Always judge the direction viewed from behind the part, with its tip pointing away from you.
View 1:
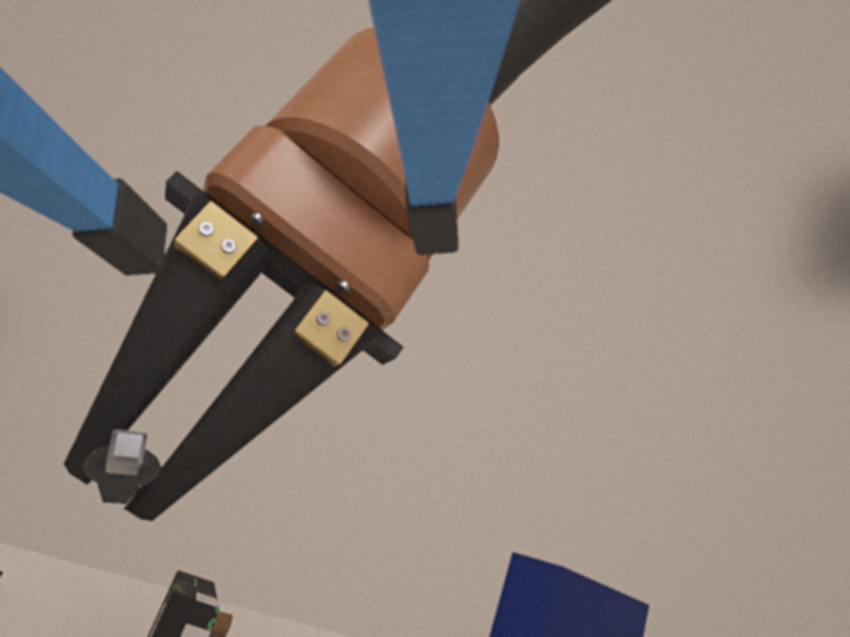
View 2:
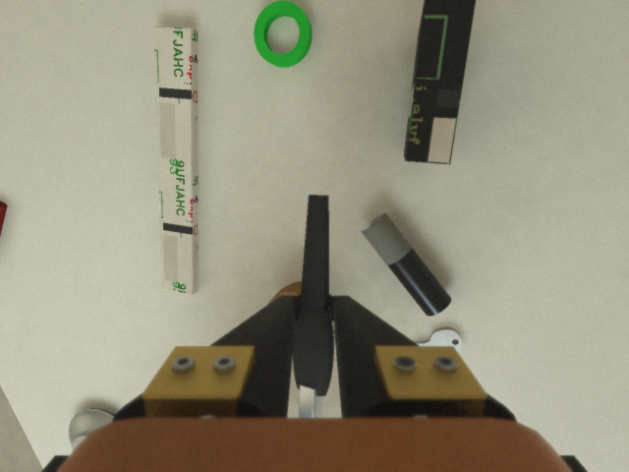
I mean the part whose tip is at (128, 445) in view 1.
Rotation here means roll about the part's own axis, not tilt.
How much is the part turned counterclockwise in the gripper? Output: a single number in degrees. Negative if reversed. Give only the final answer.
-28

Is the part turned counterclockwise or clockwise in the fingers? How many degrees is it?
28° clockwise
